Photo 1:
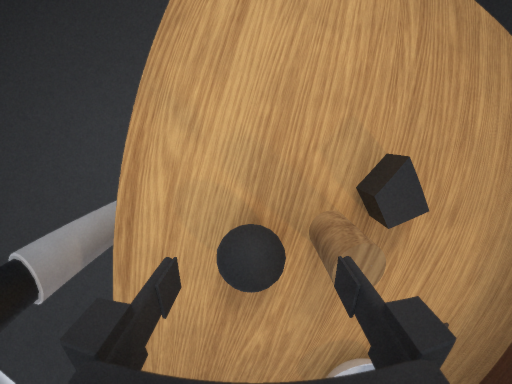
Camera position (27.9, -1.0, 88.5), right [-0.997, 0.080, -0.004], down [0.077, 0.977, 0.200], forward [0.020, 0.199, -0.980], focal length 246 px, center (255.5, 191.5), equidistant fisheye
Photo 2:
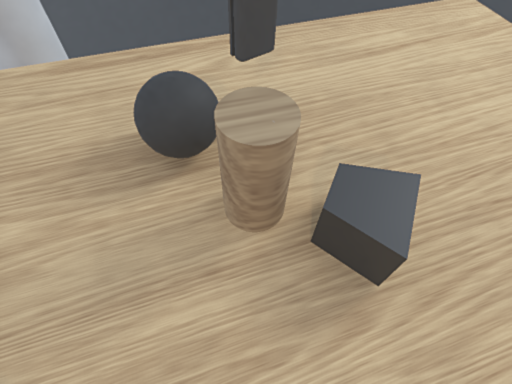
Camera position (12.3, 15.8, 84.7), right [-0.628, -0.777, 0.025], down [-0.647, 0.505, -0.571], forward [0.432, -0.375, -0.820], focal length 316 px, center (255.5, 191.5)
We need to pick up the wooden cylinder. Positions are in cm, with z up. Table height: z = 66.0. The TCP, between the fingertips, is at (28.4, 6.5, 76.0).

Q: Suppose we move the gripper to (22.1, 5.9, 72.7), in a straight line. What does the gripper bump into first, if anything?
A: The wooden cylinder

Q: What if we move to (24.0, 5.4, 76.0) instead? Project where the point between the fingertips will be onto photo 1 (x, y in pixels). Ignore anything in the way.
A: (332, 252)

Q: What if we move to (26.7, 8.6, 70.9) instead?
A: (280, 263)

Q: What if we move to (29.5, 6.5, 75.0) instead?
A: (239, 268)

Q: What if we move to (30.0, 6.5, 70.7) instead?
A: (237, 241)

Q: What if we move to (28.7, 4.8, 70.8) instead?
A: (251, 221)

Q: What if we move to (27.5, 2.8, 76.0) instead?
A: (269, 214)

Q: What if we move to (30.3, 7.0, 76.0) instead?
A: (226, 283)
